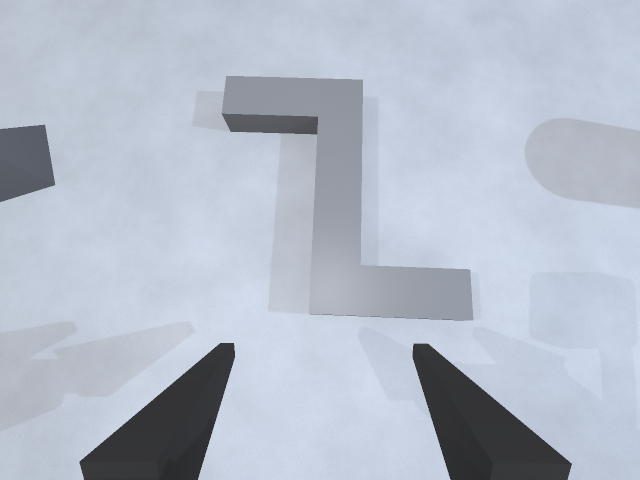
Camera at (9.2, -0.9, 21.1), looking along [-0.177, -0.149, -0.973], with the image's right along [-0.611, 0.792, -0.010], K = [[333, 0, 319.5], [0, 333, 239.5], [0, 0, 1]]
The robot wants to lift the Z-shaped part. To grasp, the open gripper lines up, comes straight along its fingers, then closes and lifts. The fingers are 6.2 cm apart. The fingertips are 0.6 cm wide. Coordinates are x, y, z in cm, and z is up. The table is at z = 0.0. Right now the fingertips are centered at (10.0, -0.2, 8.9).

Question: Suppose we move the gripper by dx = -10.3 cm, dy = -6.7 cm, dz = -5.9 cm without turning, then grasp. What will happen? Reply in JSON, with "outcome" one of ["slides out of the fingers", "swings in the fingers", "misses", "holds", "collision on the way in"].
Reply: {"outcome": "misses"}
